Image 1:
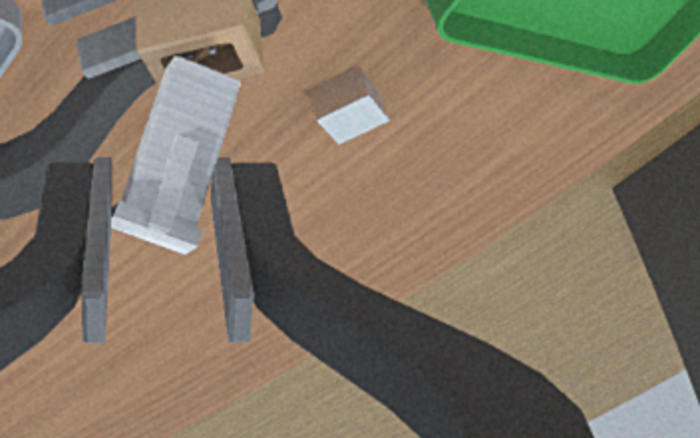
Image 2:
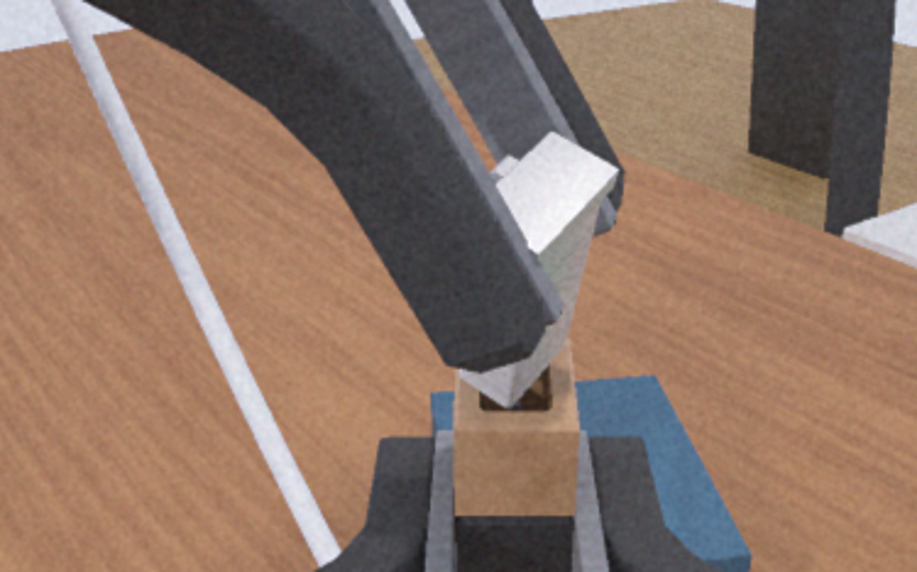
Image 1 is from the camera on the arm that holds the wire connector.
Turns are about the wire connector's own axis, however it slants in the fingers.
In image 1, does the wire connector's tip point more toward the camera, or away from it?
Away
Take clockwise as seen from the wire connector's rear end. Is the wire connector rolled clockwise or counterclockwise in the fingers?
Clockwise
